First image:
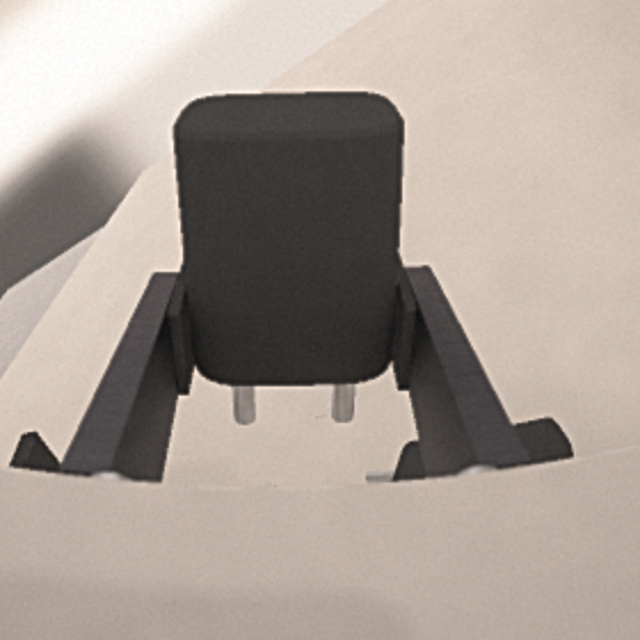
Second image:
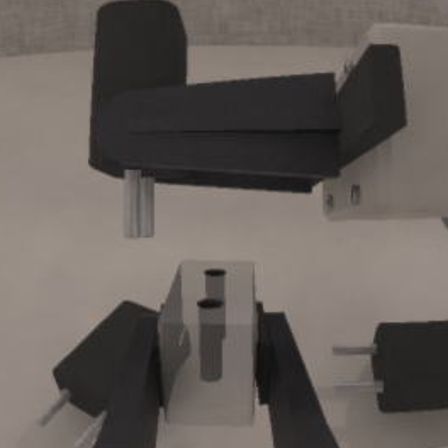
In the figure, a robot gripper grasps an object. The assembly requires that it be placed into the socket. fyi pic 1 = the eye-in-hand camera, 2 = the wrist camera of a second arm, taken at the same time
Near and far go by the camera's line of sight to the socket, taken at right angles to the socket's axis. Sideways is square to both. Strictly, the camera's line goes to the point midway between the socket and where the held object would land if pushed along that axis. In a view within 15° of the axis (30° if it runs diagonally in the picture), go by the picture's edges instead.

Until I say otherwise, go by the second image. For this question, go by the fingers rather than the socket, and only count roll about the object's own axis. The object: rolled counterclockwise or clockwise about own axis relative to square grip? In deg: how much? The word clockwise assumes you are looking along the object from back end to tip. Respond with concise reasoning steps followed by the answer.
Across its tip, its midline runs from (132, 237) to (147, 237)
Square in the fingers, that would run from (132, 237) to (147, 237)
So it's rolled about 0°
Answer: 0°

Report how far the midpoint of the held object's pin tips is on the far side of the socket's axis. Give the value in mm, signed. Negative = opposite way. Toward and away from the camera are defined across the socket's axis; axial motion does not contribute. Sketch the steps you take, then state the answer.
The second image: tip at (140, 237), socket at (212, 286)
The first image: tip at (293, 419), socket at (173, 533)
Let g be the gap along the axis, d the offset away from the second image's camera, and s the offset to the right in the second image
s ≈ -17.6 mm
In the second image it looks 13.6 mm out along the axis: 0.93 g + 0.37 d + 0.03 s = 13.6
In the first image it looks 31.7 mm across the axis (right is positive): 0.91 d - 0.41 s = 31.7
Solving: g = 4.5 mm, d = 26.9 mm
Answer: +26.9

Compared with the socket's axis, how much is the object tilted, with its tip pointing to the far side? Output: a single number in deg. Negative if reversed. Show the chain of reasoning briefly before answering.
If it were straight, the object would be seen about 74° from end-on
It's seen about 89° from end-on
Its back end leans 89 - 74 = 15° to the far side, so its tip points to the near side
Answer: -15

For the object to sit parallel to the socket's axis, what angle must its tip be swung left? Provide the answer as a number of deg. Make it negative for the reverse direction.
-2

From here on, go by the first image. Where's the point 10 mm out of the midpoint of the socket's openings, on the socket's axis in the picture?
(152, 500)

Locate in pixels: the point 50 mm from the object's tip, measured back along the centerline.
(289, 188)

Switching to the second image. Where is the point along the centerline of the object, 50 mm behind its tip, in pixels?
(143, 64)

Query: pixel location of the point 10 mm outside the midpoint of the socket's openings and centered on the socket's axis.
(212, 244)

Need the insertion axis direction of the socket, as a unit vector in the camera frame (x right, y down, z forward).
[0.02, 0.99, 0.16]

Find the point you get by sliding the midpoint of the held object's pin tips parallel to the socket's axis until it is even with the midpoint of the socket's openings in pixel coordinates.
(140, 253)

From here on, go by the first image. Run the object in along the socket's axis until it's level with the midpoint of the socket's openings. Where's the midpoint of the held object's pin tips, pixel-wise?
(300, 434)

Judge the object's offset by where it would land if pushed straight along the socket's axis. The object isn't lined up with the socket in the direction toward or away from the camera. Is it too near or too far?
Too far

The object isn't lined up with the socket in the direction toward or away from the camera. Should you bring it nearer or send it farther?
Nearer
